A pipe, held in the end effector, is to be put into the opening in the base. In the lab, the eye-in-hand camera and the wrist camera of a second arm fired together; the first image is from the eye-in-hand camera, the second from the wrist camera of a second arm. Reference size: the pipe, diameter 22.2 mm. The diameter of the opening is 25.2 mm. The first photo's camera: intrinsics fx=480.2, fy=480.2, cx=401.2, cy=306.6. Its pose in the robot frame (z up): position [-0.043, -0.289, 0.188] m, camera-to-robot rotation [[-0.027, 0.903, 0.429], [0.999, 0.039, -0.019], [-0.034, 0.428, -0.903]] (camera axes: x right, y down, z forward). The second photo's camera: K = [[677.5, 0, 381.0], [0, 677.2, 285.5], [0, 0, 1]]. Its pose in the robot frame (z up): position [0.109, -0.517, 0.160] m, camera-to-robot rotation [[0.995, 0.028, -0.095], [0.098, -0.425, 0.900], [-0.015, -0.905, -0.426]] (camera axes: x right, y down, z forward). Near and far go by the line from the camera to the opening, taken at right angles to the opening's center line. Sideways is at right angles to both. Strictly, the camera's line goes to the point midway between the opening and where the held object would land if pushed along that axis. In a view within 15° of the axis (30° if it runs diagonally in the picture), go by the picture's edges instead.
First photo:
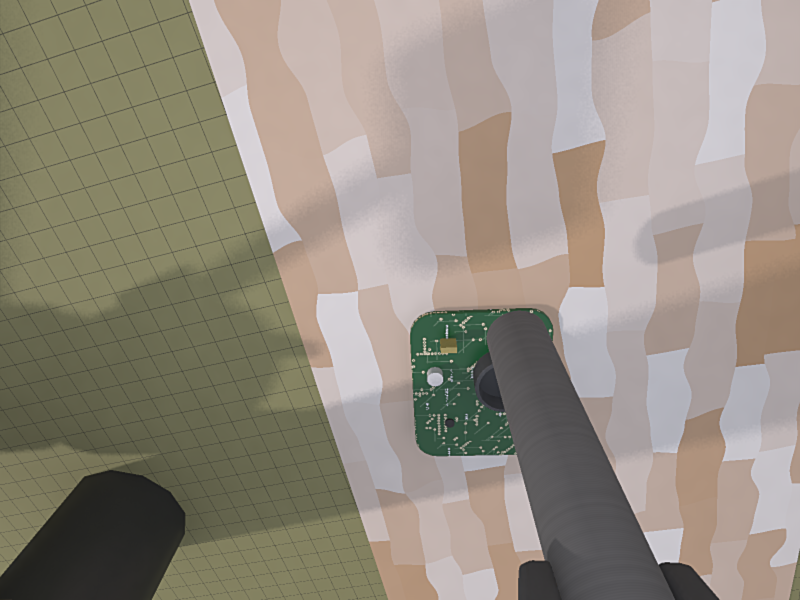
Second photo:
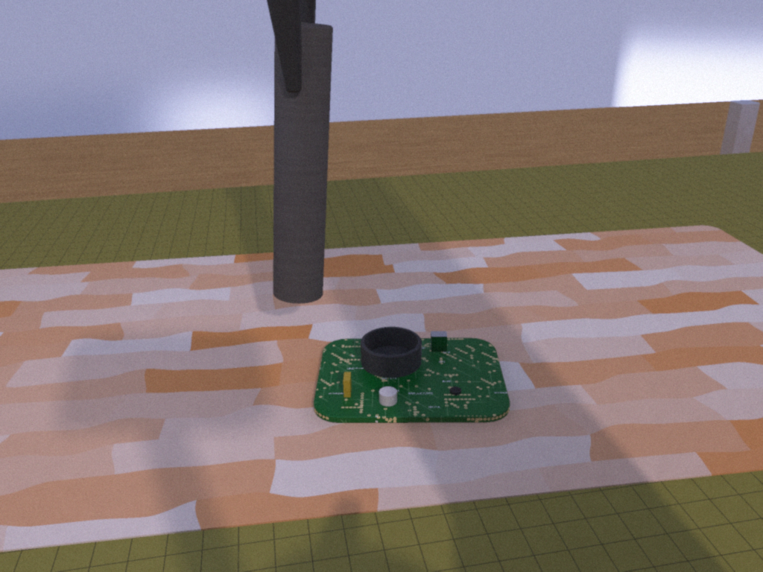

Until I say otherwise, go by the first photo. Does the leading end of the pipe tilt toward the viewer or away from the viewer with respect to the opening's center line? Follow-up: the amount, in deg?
toward, 5 degrees
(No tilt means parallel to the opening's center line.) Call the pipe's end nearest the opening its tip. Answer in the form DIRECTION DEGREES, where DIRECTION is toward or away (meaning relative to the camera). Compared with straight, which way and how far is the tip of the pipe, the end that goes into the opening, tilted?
toward 5
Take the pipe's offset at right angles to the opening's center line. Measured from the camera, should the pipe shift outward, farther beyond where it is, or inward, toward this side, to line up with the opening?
Outward
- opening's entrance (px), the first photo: (506, 387)
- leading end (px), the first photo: (516, 336)
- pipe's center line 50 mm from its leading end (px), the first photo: (551, 433)
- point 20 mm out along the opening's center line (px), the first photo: (514, 414)
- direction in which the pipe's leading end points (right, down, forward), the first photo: [0.00, -0.50, 0.87]
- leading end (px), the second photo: (298, 292)
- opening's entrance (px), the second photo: (391, 340)
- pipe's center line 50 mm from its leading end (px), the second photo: (300, 184)
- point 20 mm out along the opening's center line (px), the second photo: (390, 302)
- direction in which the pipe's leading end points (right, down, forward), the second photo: [-0.07, 0.91, 0.40]
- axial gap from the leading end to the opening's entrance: 26.1 mm
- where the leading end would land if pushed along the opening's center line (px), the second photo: (301, 343)
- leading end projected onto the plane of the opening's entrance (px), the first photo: (505, 306)
